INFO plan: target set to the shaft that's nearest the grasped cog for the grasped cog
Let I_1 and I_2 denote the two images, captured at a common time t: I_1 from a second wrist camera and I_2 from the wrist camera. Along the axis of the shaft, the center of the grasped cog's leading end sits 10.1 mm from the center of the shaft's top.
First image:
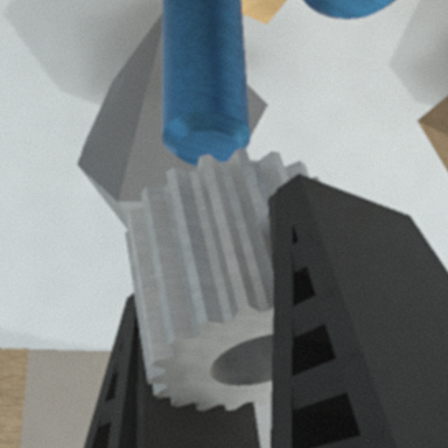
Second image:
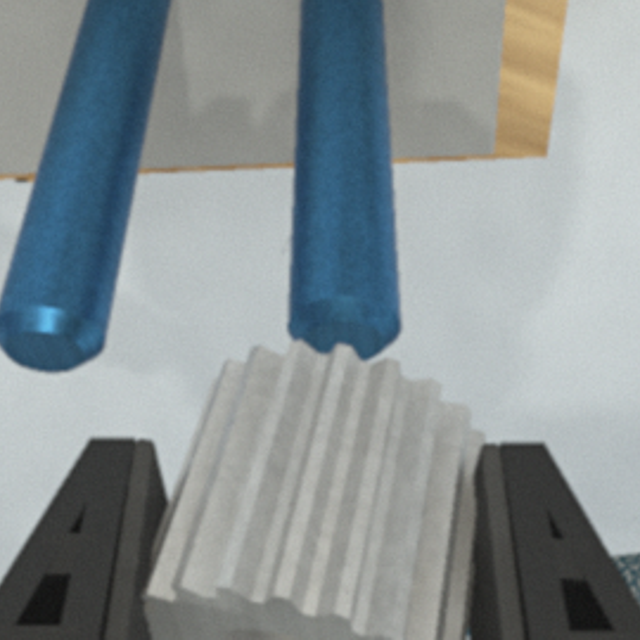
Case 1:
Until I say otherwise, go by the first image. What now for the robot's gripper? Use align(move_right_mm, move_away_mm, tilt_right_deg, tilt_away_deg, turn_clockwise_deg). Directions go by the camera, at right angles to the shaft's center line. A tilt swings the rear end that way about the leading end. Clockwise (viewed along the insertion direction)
align(-2.2, -1.5, -10, 9, 0)
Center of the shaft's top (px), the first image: (207, 149)
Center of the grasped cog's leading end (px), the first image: (227, 221)
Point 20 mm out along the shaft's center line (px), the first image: (211, 288)
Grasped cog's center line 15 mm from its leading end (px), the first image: (253, 321)
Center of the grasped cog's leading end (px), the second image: (345, 425)
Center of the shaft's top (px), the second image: (344, 343)
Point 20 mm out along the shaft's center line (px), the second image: (346, 550)
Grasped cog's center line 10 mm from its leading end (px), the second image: (320, 533)
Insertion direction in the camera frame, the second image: [0.01, -0.69, 0.72]
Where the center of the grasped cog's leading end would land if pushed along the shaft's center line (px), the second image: (344, 329)
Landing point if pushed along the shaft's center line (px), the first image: (224, 155)

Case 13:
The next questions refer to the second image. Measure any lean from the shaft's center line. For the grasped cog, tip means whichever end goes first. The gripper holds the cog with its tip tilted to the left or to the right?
The tip is tilted to the right.

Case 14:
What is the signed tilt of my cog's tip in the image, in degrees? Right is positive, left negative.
13°

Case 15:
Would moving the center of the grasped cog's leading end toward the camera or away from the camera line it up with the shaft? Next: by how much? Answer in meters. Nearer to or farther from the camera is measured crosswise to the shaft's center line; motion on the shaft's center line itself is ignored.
0.003 m away

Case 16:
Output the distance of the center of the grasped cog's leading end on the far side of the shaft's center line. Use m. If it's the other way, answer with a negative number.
-0.003
